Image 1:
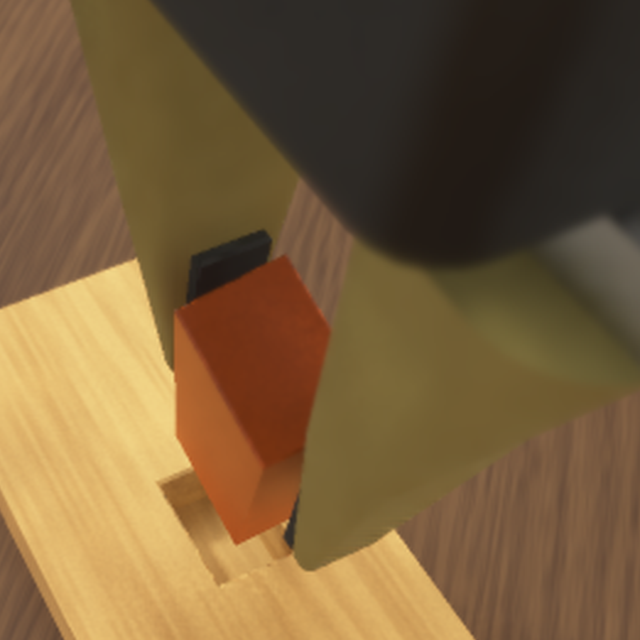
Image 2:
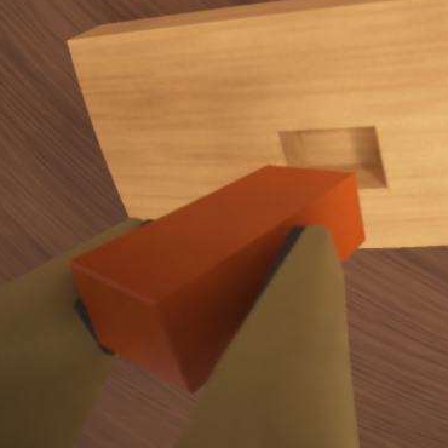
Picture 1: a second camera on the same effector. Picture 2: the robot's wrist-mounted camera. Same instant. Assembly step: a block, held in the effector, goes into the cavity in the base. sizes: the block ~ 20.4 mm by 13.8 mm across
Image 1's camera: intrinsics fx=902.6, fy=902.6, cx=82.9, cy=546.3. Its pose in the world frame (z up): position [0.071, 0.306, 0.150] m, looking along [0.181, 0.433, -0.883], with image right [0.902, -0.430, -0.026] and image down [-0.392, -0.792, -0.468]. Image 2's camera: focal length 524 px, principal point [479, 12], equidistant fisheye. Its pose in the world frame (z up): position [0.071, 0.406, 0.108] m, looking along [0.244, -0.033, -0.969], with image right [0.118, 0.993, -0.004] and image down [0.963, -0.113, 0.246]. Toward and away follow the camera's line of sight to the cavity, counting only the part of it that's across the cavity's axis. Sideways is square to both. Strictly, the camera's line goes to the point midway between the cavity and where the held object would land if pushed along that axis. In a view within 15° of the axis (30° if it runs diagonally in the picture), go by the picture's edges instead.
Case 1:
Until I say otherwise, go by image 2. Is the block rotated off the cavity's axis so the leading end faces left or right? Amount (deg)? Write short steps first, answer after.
Leading end at [315, 201]
30 mm back along its center line: [211, 270]
If it were straight, that would be at [264, 310]
The difference has a component of 65.1 px left
At about 6.77 px/mm, that's 65.1 / 6.77 = 9.6 mm
Its tail end leans asin(9.6 / 30) = 19° that way, so its leading end points right
=> 19° right

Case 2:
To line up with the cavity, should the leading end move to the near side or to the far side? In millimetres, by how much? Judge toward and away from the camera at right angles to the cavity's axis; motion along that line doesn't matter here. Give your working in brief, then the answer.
Image 2: leading end at [315, 201], cavity at [331, 162]
Image 1: leading end at [243, 470], cavity at [227, 515]
Let g be the gap along the axis, d the offset away from image 2's camera, and s the offset to the right in image 2
s ≈ 0.7 mm
In image 2 it looks 8.4 mm out along the axis: 0.57 g + 0.82 d = 8.4
In image 1 it looks 0.9 mm across the axis (right is positive): 1.0 d - 0.09 s = 0.9
Solving: g = 13.4 mm, d = 1.0 mm
=> 1.0 mm to the near side

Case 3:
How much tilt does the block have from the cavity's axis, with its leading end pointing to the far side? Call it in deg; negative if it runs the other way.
1

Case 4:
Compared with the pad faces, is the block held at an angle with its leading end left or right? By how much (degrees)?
14° right
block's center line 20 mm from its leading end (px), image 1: [253, 434]
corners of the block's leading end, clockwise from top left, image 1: [175, 436], [251, 397], [314, 506], [235, 546]
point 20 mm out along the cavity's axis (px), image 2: [304, 216]
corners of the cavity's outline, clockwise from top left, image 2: [276, 133], [373, 127], [387, 189], [294, 192]
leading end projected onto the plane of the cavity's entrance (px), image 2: [332, 166]
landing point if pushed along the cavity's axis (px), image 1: [233, 512]
